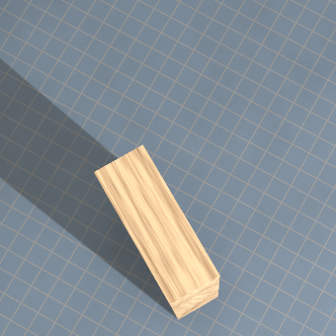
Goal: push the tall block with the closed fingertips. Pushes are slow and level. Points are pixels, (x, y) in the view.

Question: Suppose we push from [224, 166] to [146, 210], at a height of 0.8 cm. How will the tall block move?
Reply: It slides, and turns counterclockwise by about 30° (seen from above).
